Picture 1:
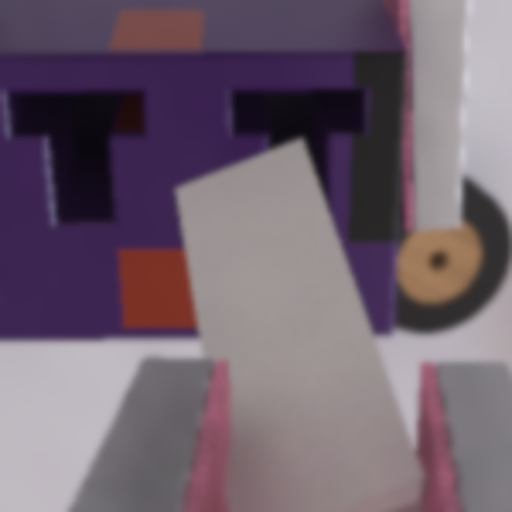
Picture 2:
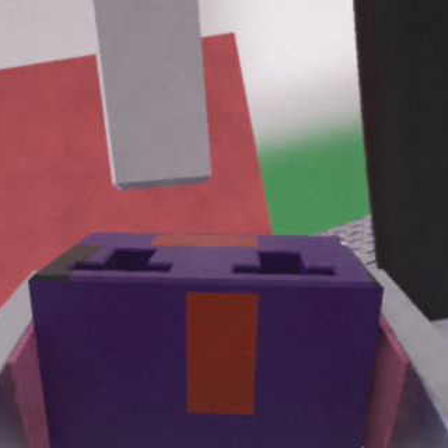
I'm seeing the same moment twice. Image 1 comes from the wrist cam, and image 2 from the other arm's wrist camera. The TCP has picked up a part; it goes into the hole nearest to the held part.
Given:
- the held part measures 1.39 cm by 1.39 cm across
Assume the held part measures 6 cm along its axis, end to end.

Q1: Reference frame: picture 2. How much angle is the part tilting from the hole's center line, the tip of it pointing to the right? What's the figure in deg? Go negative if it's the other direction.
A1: 4
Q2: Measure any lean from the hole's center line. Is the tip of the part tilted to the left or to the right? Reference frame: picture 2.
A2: The tip is tilted to the right.
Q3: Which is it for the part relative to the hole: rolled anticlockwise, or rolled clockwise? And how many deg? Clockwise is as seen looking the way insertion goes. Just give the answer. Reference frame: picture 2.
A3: Anticlockwise, 20°
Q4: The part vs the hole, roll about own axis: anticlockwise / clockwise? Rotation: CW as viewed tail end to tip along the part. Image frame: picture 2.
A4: Anticlockwise
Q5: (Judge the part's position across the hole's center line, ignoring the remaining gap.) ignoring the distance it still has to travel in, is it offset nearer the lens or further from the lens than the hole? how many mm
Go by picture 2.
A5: further from the lens, 2.1 mm
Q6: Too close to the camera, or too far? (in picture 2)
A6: Too far.
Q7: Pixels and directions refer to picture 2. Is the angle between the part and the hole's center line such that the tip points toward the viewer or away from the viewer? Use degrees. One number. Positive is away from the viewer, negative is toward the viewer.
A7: -6
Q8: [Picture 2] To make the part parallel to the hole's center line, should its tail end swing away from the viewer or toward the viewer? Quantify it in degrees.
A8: Toward, 6°
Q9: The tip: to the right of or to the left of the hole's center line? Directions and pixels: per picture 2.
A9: Right
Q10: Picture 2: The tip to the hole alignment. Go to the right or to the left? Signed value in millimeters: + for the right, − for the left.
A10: -5.0
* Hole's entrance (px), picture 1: [298, 157]
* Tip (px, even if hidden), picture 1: [260, 217]
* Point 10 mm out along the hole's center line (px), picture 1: [302, 188]
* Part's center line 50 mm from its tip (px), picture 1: [337, 503]
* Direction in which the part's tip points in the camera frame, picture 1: [-0.14, -0.63, 0.77]
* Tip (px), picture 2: [156, 187]
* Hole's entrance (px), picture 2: [127, 258]
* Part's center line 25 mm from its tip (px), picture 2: [137, 3]
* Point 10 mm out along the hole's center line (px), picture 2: [123, 193]
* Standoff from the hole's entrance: 10.6 mm
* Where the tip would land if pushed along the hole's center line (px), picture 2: [158, 254]
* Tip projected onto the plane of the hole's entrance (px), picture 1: [258, 184]
